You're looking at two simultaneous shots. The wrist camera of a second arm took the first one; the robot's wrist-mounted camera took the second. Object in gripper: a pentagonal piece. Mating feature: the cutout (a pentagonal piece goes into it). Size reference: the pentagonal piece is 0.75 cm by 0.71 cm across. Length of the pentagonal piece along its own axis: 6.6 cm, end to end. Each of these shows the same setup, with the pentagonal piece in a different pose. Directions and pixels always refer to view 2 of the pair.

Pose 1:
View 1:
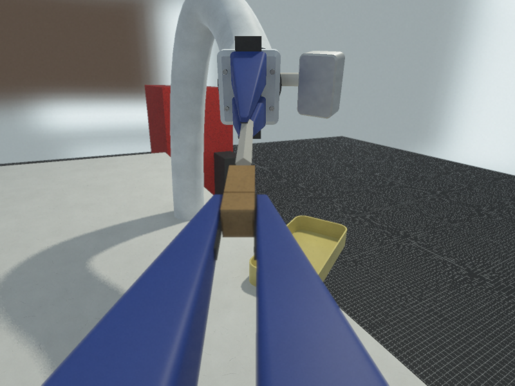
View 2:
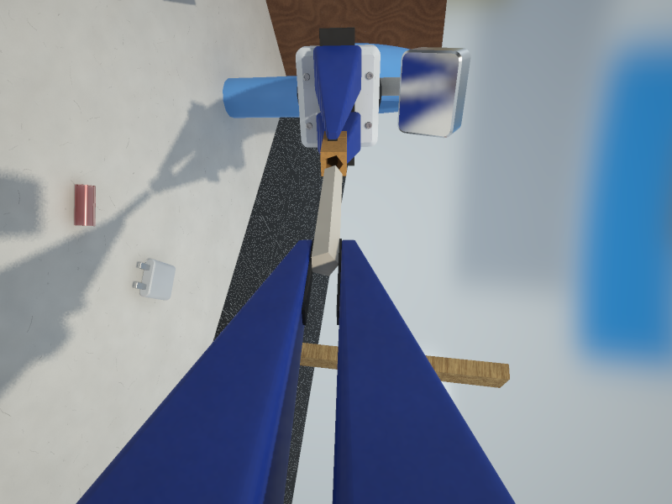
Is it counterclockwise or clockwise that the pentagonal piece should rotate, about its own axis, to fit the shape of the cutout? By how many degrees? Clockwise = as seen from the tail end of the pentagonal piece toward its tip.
0°
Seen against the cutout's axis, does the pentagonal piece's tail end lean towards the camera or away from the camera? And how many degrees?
0°
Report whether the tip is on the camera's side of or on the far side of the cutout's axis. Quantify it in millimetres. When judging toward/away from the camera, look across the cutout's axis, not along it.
0.0 mm
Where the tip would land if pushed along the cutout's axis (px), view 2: (333, 164)

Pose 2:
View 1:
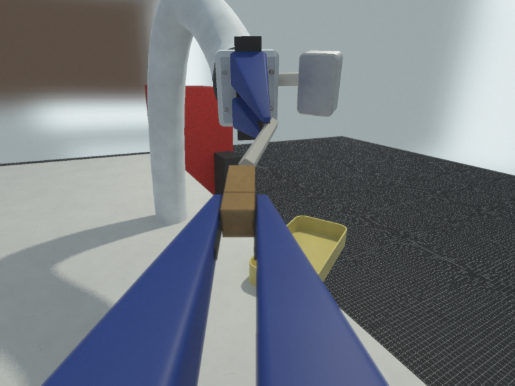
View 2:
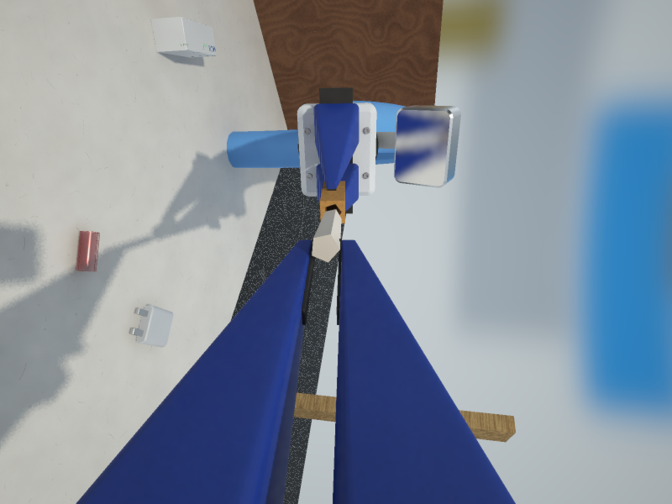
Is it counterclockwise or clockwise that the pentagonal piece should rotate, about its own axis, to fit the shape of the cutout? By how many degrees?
Counterclockwise, 6°
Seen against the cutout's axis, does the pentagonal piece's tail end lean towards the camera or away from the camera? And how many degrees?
Towards, 13°
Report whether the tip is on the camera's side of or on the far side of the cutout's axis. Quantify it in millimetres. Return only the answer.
Camera's side, 1.4 mm
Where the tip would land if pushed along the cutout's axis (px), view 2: (333, 209)

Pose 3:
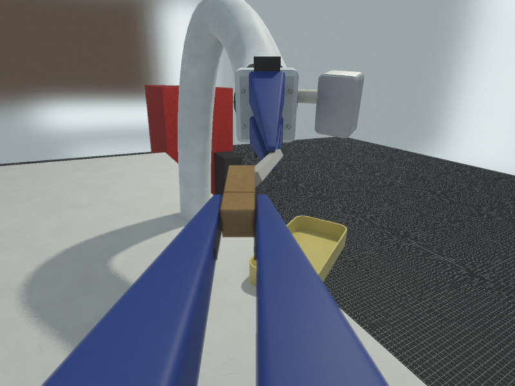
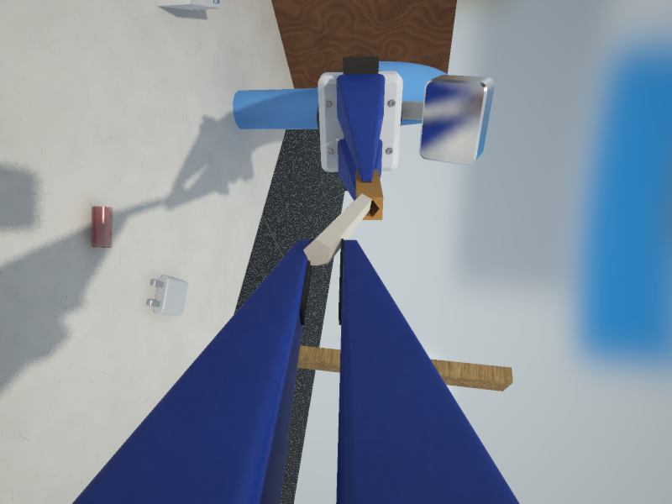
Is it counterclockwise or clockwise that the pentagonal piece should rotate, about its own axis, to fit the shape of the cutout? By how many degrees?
Clockwise, 27°
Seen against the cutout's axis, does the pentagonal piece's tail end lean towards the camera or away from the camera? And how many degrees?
Towards, 14°
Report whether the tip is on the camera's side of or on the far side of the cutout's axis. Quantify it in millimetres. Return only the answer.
Camera's side, 5.1 mm
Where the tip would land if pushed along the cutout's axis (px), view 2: (362, 198)
